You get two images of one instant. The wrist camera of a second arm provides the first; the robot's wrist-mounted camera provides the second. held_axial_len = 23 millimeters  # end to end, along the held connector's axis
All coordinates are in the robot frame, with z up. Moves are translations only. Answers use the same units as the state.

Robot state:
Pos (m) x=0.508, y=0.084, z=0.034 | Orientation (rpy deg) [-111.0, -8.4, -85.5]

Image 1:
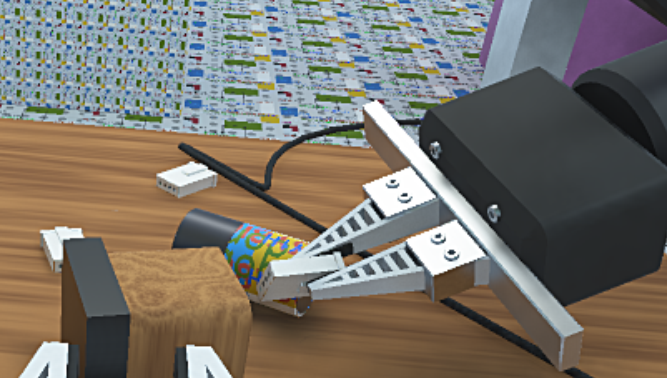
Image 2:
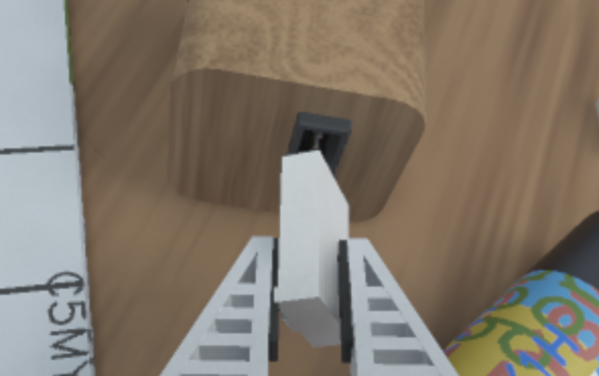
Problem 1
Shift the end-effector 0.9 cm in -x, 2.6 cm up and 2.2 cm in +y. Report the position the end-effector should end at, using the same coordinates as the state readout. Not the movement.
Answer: x=0.499, y=0.106, z=0.060
